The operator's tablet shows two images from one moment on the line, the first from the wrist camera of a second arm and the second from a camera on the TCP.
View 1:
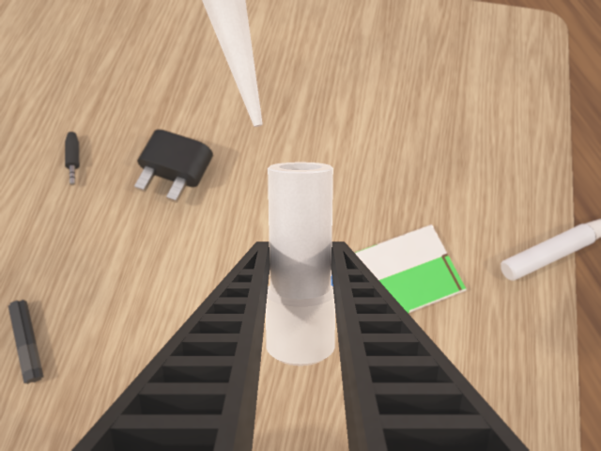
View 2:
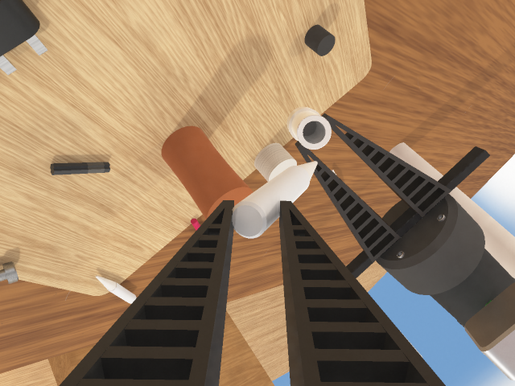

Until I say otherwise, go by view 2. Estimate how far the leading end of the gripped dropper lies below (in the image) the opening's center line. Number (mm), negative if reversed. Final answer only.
14.7
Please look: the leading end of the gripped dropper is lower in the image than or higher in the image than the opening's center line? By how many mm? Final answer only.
lower, 14.7 mm
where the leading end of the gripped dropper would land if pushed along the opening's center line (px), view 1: [259, 172]
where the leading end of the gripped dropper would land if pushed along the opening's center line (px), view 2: [312, 159]
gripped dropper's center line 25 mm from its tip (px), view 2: [303, 173]
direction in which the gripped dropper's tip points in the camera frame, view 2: [0.36, -0.26, 0.90]
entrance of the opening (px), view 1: [300, 166]
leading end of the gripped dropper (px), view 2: [315, 163]
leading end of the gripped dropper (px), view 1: [258, 125]
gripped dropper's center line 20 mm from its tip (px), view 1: [238, 51]
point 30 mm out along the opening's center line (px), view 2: [322, 139]
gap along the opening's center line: 12.3 mm
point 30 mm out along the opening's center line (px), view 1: [300, 56]
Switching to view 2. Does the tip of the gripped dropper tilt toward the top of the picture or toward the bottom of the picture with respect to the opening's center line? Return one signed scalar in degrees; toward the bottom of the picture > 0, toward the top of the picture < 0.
-1
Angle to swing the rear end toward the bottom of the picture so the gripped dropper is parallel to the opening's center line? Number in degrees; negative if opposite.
-1
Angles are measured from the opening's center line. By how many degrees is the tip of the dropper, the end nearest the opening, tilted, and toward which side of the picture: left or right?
21° to the right
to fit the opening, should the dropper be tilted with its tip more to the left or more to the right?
left
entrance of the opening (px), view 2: [314, 132]
